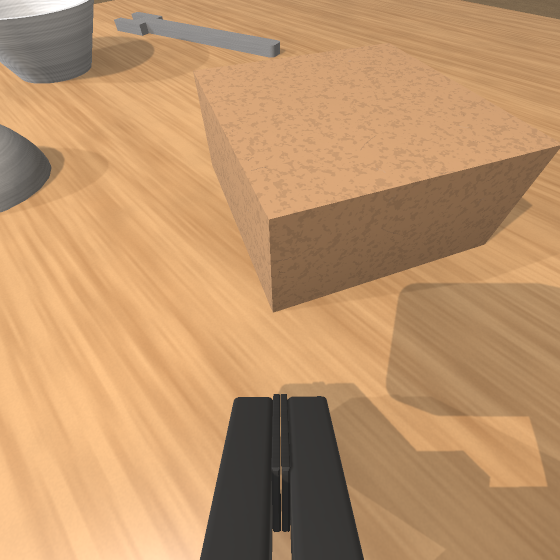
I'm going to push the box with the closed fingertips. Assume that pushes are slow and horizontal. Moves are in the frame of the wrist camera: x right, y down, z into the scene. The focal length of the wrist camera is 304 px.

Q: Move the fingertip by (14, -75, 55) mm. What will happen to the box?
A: It slides, and turns clockwise by about 15° (seen from above).

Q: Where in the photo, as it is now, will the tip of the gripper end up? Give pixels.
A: (309, 206)

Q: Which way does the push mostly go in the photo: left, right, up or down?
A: up

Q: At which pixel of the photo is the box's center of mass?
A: (339, 157)
